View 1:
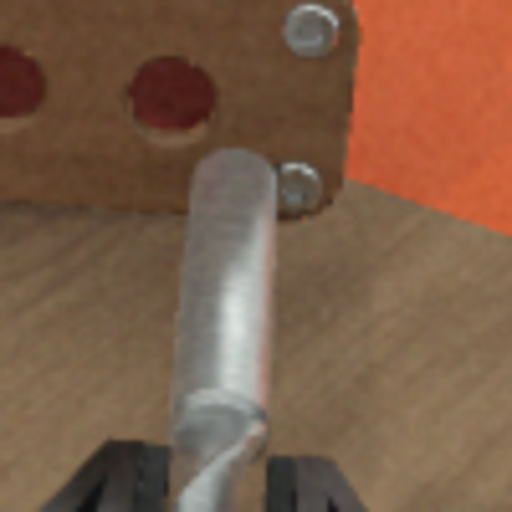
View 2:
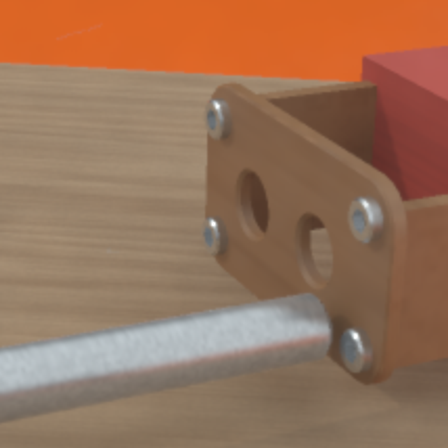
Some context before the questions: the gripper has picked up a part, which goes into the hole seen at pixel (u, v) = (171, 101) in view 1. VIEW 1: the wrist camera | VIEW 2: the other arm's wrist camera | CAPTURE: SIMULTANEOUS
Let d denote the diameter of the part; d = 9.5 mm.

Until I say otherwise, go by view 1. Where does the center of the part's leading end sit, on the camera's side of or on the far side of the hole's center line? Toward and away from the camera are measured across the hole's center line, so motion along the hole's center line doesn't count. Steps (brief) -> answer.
View 1: leading end at (234, 182), hole at (171, 101)
View 2: leading end at (318, 325), hole at (313, 251)
Let g be the gap along the axis, d the offset away from view 1's camera, and s the offset to the right in view 1
s ≈ 8.0 mm
In view 1 it looks 7.8 mm out along the axis: 0.44 g + 0.9 d - 0.04 s = 7.8
In view 2 it looks 1.0 mm out along the axis: 0.88 g + 0.22 d - 0.41 s = 1.0
Solving: g = 3.0 mm, d = 7.6 mm
So: Far side
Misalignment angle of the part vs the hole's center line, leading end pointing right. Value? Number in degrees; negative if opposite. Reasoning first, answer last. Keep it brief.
Leading end at (234, 182)
50 mm back along its center line: (217, 439)
If it were straight, that would be at (213, 442)
The difference has a component of 3.4 px right
At about 11.07 px/mm, that's 3.4 / 11.07 = 0.3 mm
Its rear end leans asin(0.3 / 50) = 0° that way
So: 0
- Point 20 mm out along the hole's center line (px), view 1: (158, 187)
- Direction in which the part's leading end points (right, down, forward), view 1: [0.06, -0.50, 0.87]
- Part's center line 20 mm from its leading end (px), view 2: (188, 350)
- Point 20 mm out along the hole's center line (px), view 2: (185, 272)
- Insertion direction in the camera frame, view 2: [0.88, -0.17, 0.43]
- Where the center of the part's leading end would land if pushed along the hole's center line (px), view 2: (337, 322)
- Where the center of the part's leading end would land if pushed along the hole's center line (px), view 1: (235, 169)
